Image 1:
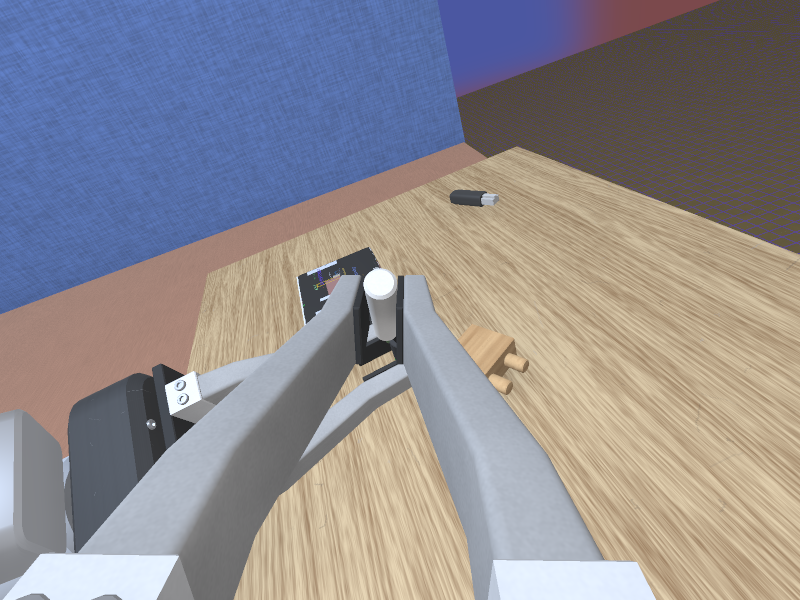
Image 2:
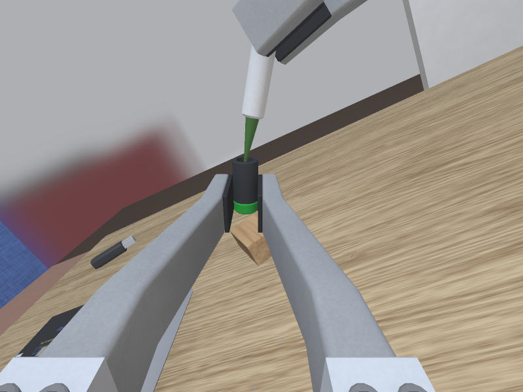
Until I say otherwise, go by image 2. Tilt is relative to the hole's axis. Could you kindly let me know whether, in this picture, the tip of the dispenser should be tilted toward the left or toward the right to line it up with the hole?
The tip should be tilted toward the right.
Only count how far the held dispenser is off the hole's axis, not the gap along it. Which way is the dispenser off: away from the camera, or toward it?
toward
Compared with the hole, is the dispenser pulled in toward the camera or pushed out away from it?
Pulled in
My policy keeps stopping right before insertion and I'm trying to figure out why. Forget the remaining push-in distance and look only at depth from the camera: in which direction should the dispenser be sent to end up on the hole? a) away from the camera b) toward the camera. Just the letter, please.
a
